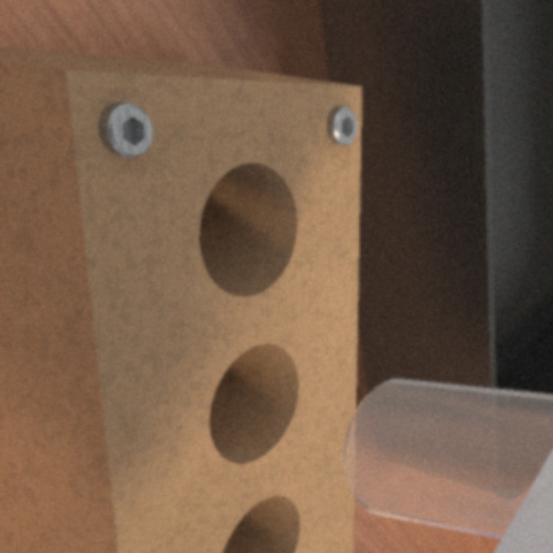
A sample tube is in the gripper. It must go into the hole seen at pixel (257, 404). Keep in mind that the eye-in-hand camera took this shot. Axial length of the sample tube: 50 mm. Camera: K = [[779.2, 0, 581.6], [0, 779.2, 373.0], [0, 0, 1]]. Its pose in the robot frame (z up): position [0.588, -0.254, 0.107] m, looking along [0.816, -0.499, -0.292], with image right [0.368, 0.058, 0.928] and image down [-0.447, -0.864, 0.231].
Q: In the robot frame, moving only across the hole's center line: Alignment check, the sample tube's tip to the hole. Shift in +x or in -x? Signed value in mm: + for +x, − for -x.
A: 11
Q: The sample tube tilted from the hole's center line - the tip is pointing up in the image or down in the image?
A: Down
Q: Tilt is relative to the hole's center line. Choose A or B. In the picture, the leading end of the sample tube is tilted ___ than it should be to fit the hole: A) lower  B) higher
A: A
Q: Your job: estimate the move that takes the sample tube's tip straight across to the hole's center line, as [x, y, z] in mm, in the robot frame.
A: [11.2, -9.2, 0.0]
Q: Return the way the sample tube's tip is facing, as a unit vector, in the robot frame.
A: [0.04, -0.19, -0.98]
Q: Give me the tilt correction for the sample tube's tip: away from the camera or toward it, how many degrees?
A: Toward the camera, 9.0°
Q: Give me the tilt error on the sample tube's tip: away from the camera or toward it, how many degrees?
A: Away from the camera, 9.0°
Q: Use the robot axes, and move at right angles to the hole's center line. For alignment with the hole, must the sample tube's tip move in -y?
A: Yes
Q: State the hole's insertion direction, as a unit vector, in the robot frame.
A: [0.00, 0.00, -1.00]
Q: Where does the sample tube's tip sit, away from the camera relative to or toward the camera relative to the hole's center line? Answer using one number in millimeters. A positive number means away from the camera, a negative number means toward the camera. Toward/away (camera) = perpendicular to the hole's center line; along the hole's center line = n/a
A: -14
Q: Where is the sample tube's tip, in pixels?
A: (385, 445)
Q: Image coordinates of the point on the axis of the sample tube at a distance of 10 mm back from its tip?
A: (459, 456)
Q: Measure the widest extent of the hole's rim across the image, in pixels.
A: 125
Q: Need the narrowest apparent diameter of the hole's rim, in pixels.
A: 81
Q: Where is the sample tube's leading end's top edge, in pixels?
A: (399, 387)
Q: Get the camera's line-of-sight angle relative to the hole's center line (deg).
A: 51.9
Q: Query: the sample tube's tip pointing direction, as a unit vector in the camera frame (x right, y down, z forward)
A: [-0.91, -0.08, 0.41]
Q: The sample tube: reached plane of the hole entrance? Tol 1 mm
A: No
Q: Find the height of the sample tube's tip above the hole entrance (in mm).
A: 30
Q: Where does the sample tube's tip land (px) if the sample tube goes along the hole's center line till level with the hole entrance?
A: (183, 384)
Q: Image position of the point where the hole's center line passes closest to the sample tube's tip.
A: (439, 458)
